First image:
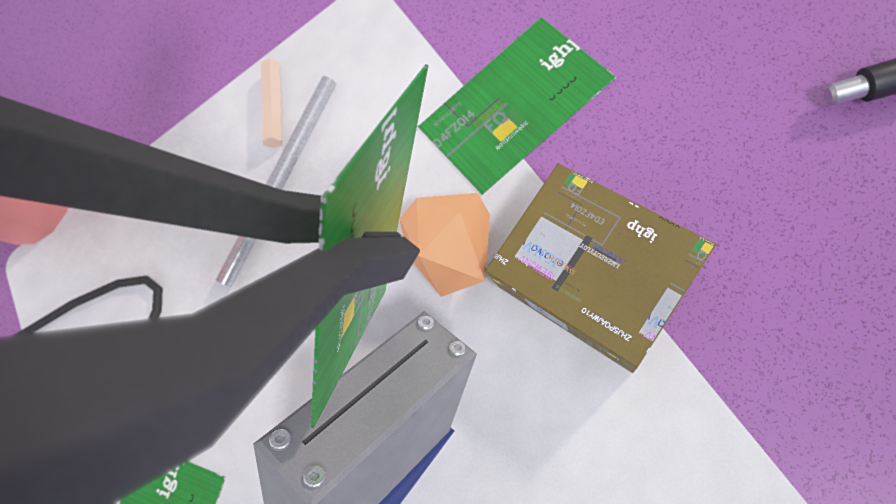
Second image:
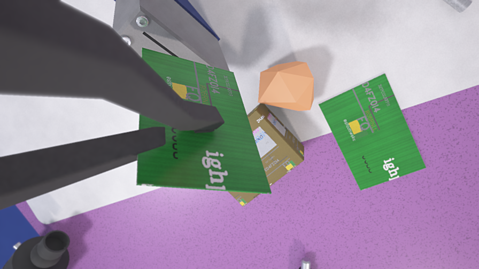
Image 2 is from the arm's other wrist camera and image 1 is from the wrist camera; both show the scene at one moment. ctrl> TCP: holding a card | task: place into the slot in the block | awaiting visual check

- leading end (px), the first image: [352, 352]
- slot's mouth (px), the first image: [371, 387]
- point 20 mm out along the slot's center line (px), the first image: [376, 351]
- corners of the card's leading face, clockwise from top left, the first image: [381, 294], [383, 295], [315, 424], [312, 423]
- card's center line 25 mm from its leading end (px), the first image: [358, 303]
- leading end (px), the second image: [190, 61]
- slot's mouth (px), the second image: [181, 60]
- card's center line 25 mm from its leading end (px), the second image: [195, 88]
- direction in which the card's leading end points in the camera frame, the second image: [-0.20, -0.73, 0.65]
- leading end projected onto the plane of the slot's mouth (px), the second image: [188, 50]
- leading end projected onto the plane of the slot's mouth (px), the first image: [350, 374]
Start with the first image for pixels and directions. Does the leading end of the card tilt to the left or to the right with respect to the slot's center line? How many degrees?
left, 2°
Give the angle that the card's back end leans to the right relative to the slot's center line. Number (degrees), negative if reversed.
2
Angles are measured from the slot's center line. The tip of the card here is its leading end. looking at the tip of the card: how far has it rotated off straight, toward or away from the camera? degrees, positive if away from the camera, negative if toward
+2°
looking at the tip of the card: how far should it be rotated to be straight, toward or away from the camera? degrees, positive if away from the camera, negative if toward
-2°
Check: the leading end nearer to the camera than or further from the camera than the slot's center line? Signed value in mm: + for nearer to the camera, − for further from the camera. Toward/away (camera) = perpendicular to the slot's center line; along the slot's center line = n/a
-4.2
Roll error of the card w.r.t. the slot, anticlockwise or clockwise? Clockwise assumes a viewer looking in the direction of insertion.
anticlockwise
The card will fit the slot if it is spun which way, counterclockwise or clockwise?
clockwise
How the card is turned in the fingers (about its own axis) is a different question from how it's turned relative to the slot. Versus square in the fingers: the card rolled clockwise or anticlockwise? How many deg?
anticlockwise, 24°
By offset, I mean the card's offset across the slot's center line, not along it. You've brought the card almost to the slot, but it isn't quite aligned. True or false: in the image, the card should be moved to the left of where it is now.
False
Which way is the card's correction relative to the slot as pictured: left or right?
Right
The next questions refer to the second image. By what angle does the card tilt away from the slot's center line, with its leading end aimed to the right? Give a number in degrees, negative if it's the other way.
2
